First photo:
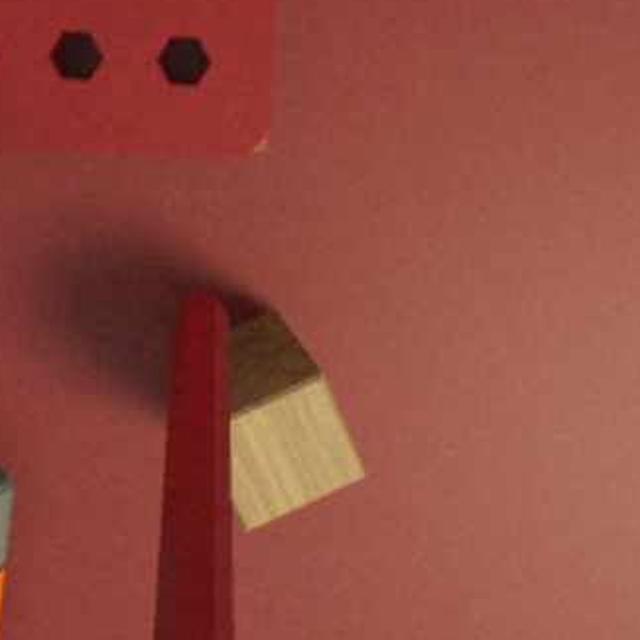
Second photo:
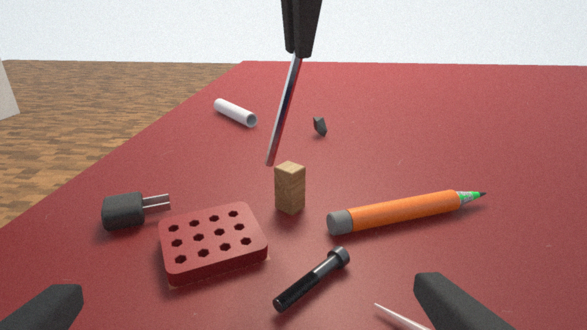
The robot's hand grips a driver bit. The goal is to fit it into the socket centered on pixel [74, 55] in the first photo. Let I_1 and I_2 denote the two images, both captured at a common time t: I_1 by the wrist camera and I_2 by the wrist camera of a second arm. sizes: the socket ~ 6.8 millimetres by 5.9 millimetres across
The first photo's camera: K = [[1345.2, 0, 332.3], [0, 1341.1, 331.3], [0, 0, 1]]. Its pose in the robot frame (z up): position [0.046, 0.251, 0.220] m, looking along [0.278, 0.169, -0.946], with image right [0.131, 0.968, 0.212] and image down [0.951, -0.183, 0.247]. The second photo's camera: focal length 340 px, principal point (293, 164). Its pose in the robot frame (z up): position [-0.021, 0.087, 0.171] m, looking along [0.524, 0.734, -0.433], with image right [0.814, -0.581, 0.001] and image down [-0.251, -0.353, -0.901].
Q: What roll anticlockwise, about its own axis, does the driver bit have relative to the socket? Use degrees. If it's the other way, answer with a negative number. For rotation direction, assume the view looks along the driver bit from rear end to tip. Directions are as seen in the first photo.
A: 1

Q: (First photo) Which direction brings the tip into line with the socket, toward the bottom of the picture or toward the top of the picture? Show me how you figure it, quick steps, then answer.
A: Tip at (201, 314), socket at (74, 55)
Gap along the axis ≈ 31.5 mm
Pushed straight in, it lands at (199, 260)
Its miss has a component of 205.7 px toward the bottom of the picture
Scale that way ≈ 7.54 px/mm
Offset = 205.7 / 7.54 = 27.3 mm
Answer: up

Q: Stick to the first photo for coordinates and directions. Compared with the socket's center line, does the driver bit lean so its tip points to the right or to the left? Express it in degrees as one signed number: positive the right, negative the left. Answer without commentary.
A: 1

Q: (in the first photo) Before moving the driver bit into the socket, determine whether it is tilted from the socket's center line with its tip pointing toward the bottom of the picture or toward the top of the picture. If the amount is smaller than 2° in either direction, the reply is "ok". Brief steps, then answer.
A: Tip at (201, 314)
50 mm back along its center line: (194, 598)
If it were straight, that would be at (206, 464)
The difference has a component of 140.1 px toward the bottom of the picture
At about 11.82 px/mm, that's 140.1 / 11.82 = 11.9 mm
Its rear end leans asin(11.9 / 50) = 14° that way, so its tip points toward the top of the picture
Answer: up

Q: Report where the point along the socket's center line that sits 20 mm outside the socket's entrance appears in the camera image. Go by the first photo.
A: (59, 64)

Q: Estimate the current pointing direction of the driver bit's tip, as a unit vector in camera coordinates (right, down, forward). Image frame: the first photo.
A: [-0.08, -0.47, 0.88]

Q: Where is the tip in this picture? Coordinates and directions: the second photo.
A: (268, 165)

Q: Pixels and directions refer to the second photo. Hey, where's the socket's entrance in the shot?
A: (239, 226)

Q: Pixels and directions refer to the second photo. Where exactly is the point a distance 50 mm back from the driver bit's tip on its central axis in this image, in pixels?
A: (288, 93)

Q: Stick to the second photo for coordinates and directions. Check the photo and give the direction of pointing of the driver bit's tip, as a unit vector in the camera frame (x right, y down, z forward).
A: [-0.27, 0.87, 0.42]

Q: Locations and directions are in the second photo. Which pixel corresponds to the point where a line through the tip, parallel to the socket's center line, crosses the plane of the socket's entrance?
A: (268, 202)

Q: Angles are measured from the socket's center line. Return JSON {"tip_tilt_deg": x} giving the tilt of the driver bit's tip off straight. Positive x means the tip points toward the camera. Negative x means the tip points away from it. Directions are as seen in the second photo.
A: {"tip_tilt_deg": 4}
